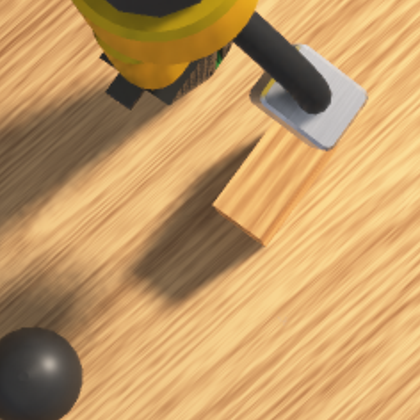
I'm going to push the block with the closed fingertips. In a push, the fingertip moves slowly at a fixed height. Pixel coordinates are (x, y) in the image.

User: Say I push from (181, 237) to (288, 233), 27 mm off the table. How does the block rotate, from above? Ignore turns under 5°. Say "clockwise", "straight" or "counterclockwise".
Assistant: counterclockwise
